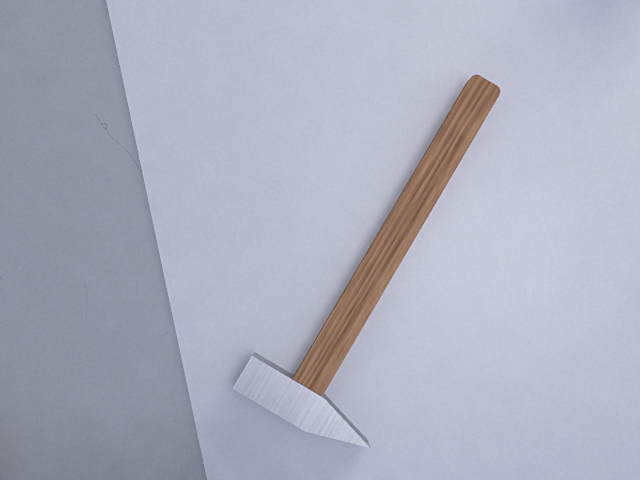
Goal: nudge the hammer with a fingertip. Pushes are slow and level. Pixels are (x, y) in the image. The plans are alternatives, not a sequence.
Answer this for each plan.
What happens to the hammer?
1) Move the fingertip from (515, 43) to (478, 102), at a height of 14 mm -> It slides along with almost no turn.
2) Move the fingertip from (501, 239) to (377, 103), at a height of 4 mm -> It slides, and turns counterclockwise by about 25° (seen from above).
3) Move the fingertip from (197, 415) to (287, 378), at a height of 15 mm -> It slides, and turns clockwise by about 20° (seen from above).
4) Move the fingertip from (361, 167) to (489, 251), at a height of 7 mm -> It slides, and turns clockwise by about 30° (seen from above).
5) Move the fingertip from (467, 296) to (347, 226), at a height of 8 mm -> It slides, and turns counterclockwise by about 30° (seen from above).
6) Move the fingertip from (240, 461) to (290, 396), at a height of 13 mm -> It slides along with almost no turn.
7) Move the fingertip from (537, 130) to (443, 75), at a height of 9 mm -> It slides, and turns counterclockwise by about 15° (seen from above).
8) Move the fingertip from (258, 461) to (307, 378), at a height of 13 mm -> It slides along with almost no turn.
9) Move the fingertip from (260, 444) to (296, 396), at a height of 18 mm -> It slides along with almost no turn.
